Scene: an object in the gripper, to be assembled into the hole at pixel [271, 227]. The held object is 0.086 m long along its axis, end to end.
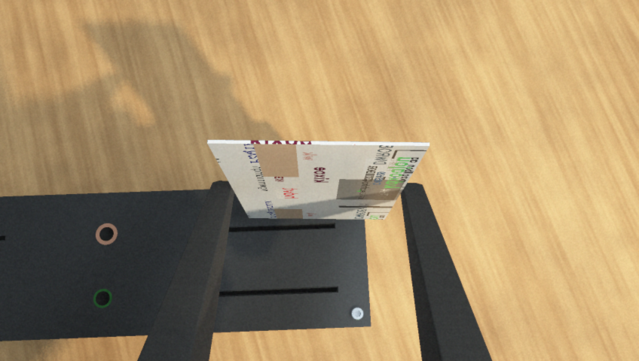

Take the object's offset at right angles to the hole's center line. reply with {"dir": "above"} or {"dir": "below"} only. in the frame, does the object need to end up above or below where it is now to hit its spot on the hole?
{"dir": "below"}
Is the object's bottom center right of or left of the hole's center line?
right
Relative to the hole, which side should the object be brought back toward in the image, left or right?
Left
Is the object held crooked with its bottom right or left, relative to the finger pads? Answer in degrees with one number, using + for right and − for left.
-0.2
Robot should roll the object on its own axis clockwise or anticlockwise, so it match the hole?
anticlockwise
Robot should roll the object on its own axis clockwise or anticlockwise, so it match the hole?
anticlockwise
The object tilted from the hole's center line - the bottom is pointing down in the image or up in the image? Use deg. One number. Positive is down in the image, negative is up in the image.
2.3
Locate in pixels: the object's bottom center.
(316, 217)
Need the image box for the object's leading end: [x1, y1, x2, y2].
[252, 216, 381, 219]
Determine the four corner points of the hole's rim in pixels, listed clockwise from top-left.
(209, 228), (333, 223), (333, 227), (209, 232)
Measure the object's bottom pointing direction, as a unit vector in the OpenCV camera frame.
[-0.01, 0.28, 0.96]
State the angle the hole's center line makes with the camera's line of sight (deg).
10.1
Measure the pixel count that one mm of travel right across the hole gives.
2.3
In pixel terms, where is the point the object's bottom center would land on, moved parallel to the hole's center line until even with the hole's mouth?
(316, 225)
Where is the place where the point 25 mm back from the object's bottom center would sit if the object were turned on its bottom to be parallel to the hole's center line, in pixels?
(317, 205)
